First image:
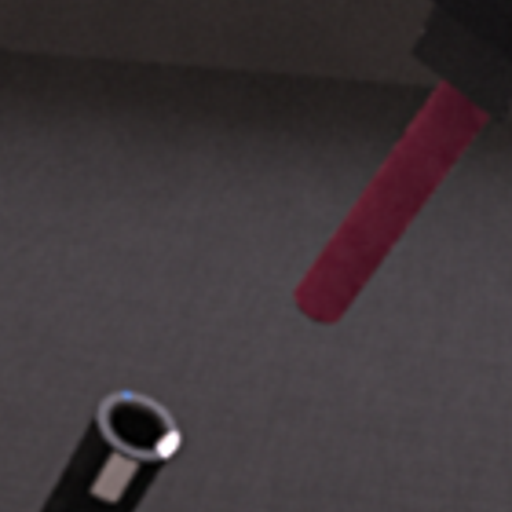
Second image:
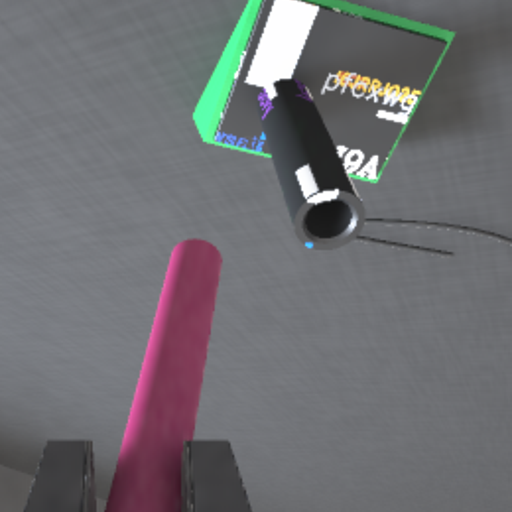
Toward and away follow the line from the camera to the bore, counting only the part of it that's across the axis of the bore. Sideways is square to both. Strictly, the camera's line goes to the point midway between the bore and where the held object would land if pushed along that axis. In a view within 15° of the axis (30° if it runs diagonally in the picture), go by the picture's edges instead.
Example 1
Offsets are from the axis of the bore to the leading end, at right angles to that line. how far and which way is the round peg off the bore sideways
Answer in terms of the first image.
16.8 mm right
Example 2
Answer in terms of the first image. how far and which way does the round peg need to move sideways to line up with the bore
16.8 mm left
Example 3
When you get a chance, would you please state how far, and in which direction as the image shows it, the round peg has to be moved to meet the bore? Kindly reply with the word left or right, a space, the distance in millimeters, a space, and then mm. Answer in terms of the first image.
left 16.8 mm
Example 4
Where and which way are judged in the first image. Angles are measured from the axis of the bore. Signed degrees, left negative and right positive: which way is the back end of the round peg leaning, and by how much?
+2°
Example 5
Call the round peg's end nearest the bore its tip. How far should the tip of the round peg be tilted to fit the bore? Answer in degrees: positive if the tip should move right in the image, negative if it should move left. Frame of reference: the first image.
+2°
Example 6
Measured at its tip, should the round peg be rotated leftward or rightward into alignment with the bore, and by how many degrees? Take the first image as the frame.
Rightward, 2°
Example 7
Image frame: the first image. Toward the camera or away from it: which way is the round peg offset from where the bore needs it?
Away
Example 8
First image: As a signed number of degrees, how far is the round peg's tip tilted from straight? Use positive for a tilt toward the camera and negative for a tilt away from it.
+11°
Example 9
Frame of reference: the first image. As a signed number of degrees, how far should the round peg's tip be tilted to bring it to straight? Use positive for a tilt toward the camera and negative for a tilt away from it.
-11°
